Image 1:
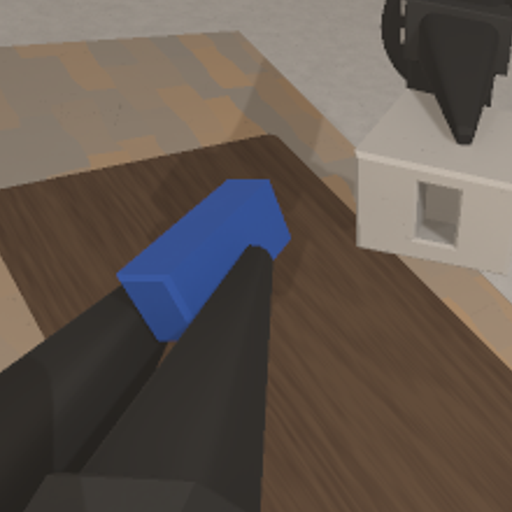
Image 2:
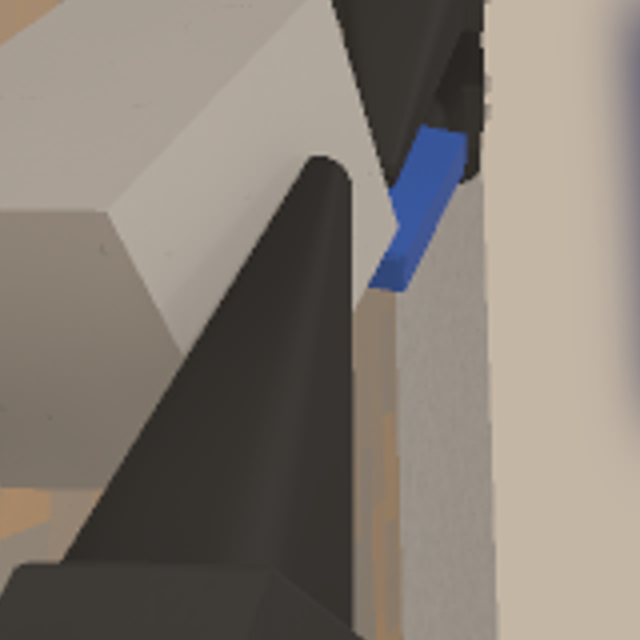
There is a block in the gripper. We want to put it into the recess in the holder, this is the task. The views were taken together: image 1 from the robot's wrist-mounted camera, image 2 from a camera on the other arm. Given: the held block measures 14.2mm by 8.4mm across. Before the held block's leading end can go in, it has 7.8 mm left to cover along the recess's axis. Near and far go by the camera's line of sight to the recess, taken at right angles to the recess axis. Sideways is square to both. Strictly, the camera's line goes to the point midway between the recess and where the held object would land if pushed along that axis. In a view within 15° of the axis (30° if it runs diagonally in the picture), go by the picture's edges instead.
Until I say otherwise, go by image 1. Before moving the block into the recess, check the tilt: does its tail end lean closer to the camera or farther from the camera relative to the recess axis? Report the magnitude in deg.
0.0°
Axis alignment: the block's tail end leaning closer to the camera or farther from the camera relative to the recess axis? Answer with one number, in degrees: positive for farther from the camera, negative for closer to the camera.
0.0
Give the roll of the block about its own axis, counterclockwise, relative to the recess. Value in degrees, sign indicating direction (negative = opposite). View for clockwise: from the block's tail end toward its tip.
13.2
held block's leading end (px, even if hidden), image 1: (262, 208)
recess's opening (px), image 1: (436, 216)
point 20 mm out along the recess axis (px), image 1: (413, 267)
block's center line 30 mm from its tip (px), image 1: (176, 296)
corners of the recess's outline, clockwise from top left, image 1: (417, 183), (459, 192), (453, 247), (414, 239)
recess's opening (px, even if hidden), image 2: (274, 108)
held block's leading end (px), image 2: (355, 269)
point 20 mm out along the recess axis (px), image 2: (337, 32)
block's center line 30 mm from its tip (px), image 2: (420, 156)
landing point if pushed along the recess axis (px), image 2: (335, 305)
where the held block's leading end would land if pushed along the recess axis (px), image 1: (279, 190)
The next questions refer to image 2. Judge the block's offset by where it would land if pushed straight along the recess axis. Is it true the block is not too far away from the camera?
No
